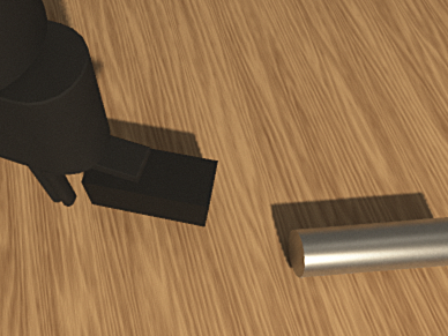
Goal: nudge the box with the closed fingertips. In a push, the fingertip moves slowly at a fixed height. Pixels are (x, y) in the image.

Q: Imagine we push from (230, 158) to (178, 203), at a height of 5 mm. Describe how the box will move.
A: It slides, and turns clockwise by about 30° (seen from above).
